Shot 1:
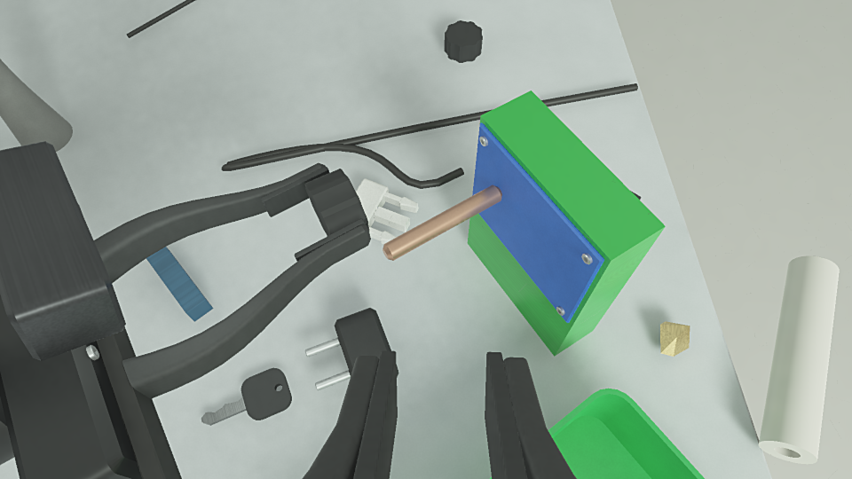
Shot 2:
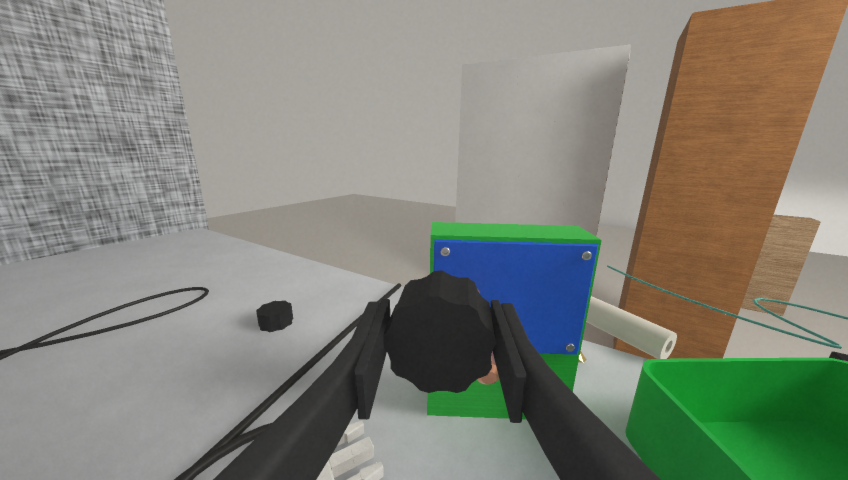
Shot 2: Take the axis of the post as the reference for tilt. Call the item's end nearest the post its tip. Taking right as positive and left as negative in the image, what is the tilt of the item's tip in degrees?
4°
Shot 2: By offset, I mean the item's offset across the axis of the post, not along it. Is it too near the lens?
Yes
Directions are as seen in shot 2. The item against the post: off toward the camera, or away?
toward the camera
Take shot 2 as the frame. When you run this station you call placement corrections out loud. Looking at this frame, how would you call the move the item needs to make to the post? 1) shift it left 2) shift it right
2
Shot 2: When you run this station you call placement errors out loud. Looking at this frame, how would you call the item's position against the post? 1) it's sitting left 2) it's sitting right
1
